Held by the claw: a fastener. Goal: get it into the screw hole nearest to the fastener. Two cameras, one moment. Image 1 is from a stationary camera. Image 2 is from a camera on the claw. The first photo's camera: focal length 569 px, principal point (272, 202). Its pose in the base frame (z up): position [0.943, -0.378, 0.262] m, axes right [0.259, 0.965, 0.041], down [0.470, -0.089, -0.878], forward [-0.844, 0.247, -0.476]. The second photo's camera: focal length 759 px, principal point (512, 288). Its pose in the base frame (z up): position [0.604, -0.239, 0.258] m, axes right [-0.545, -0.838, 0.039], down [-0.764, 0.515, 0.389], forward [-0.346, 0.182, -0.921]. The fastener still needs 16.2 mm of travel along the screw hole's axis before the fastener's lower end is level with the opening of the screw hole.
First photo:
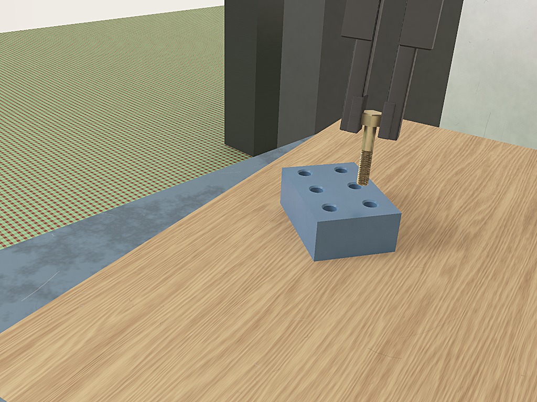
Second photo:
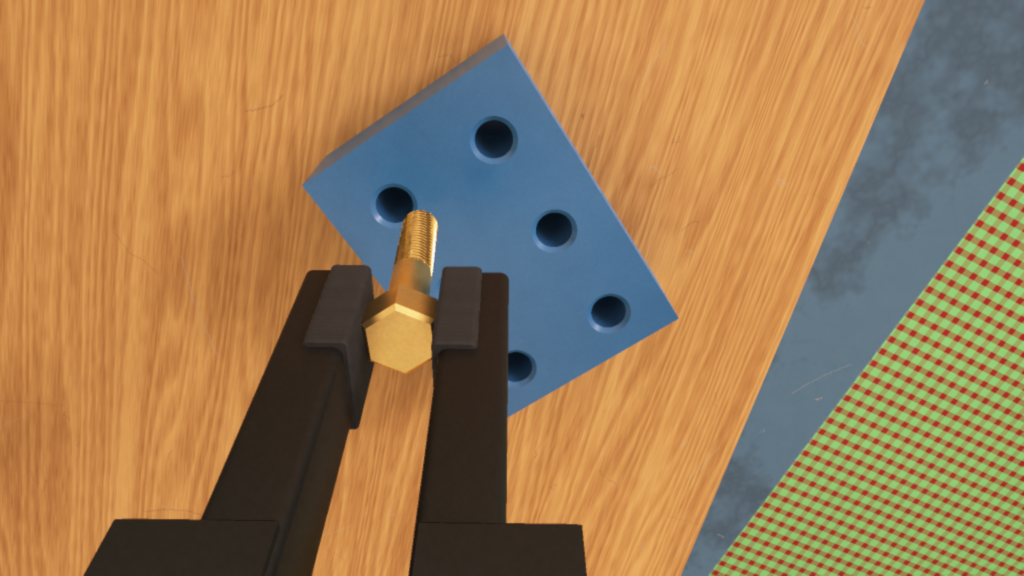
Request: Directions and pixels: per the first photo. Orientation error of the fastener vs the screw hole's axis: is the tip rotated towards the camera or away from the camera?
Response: towards

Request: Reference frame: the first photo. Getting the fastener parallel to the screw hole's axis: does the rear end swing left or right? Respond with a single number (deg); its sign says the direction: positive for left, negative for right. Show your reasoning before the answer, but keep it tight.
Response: Tip at (362, 183)
50 mm back along its center line: (370, 125)
If it were straight, that would be at (369, 127)
The difference has a component of 0.9 px right
At about 1.28 px/mm, that's 0.9 / 1.28 = 0.7 mm
Its rear end leans asin(0.7 / 50) = 1° that way, so its tip points left
=> 1

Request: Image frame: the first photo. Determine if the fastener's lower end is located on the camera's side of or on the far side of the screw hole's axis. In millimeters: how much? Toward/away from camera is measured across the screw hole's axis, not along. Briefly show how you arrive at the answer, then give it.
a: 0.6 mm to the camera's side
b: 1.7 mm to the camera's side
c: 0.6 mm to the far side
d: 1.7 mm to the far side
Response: The first photo: tip at (362, 183), screw hole at (370, 203)
The second photo: tip at (420, 225), screw hole at (394, 206)
Let g be the gap along the axis, d the offset away from the first photo's camera, and s the offset to the right in the first photo
s ≈ -8.9 mm
In the first photo it looks 15.1 mm out along the axis: 0.89 g + 0.46 d = 15.1
In the second photo it looks 2.4 mm out along the axis: 0.31 g + 0.84 d + 0.45 s = 2.4
Solving: g = 16.1 mm, d = 1.7 mm
=> d

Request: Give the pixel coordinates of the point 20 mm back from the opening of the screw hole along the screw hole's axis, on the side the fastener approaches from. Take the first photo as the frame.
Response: (373, 182)

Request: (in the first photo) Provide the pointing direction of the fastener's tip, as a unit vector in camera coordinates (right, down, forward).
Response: [-0.08, 0.92, 0.39]

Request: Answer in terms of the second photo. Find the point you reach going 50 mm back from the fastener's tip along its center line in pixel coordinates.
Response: (404, 316)

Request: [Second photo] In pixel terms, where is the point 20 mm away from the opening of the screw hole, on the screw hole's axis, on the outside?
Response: (386, 227)

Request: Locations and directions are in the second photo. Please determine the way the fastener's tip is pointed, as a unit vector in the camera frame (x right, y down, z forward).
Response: [-0.04, -0.48, 0.88]

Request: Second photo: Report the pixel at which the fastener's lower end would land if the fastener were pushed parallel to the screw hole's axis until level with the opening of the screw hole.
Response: (424, 208)

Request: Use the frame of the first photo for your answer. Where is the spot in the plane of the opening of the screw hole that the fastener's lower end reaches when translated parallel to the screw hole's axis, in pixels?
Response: (359, 201)
